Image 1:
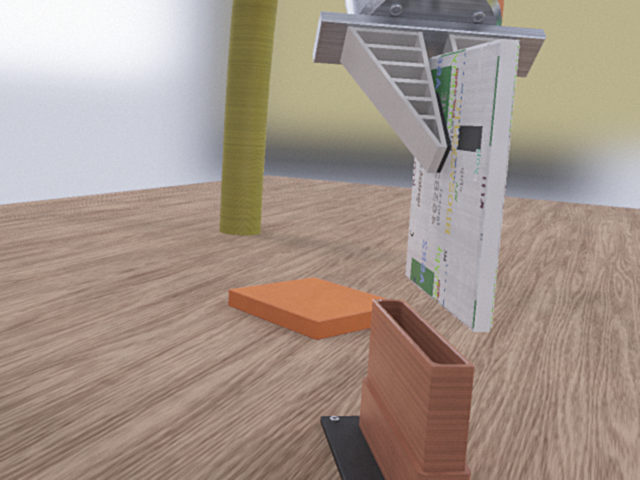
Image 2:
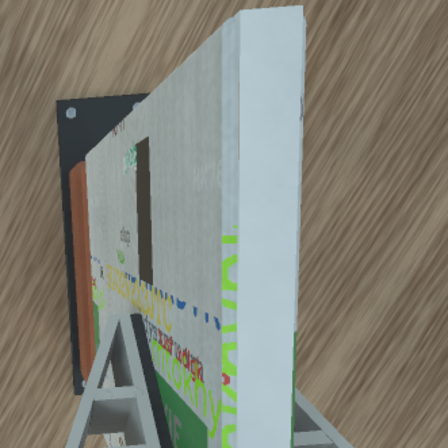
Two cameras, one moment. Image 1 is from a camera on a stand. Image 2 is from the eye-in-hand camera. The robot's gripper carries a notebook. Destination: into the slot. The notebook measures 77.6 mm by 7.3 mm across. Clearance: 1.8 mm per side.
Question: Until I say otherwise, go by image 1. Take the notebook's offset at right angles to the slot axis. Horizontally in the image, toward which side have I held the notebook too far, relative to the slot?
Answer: The right.

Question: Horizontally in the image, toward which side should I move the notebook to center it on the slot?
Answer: The left.
